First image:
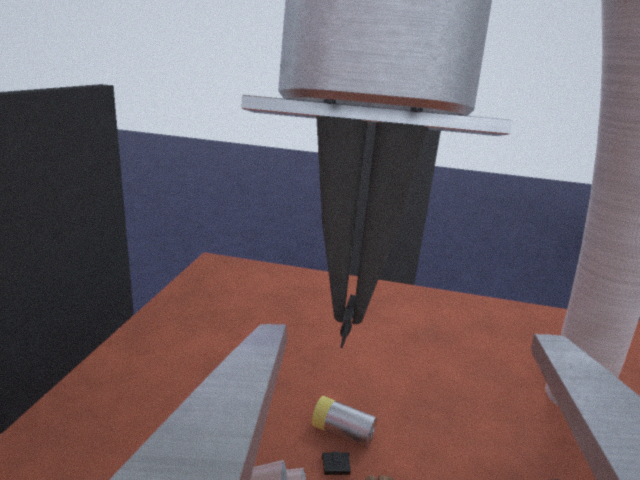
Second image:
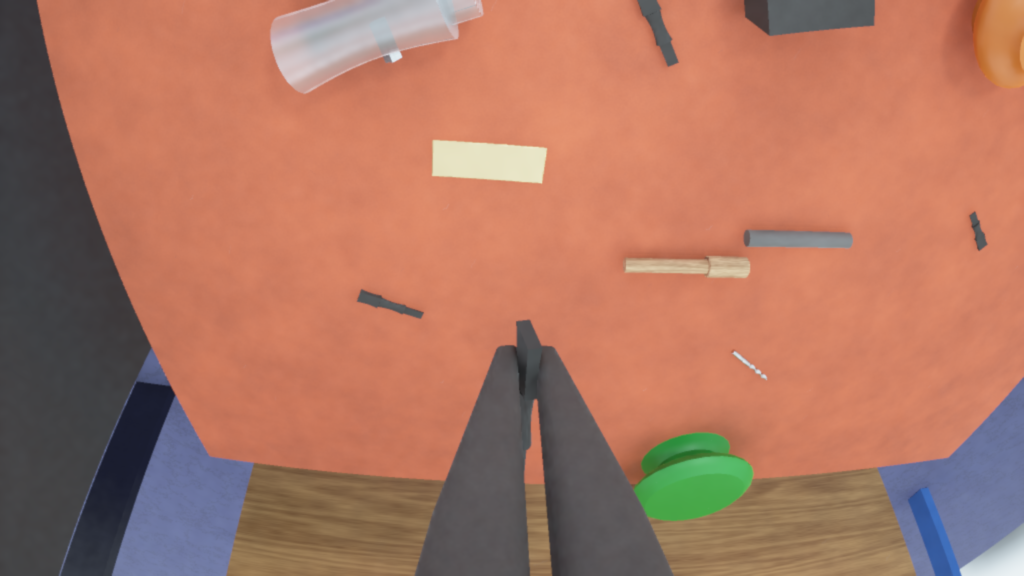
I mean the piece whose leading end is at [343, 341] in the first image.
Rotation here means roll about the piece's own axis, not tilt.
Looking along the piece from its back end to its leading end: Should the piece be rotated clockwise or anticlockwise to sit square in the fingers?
Clockwise
